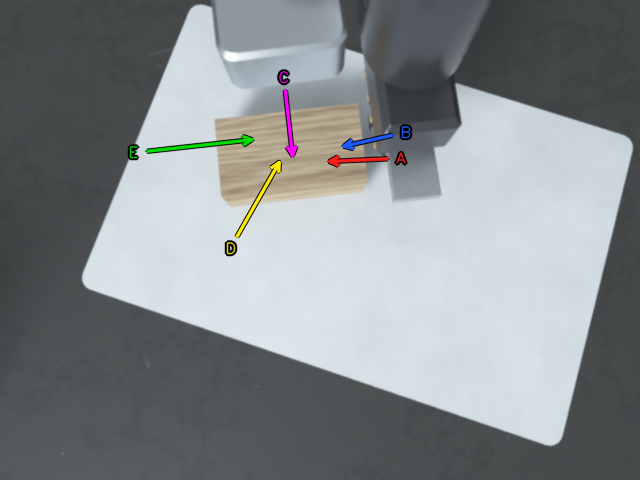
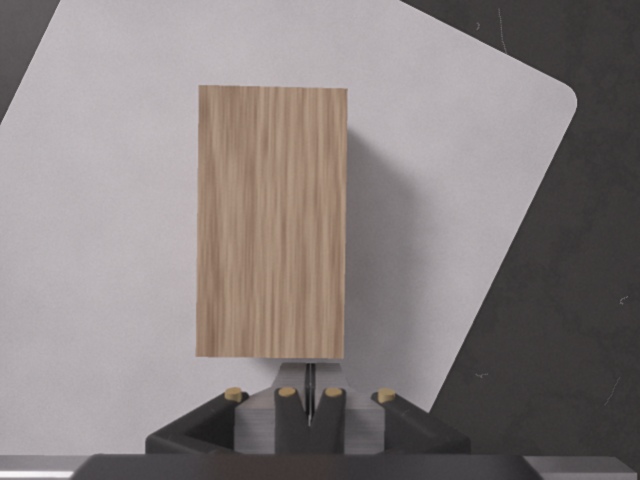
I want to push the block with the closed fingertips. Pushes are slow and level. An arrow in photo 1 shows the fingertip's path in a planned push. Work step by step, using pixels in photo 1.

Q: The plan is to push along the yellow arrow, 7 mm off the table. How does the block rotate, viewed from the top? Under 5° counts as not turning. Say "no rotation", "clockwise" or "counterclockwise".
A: Center of mass: (291, 157)
Path: (237, 236) to (279, 162)
Looking along the push, its line passes 7 mm left of the center of mass.
Pushing on the left turns it clockwise.
Answer: clockwise
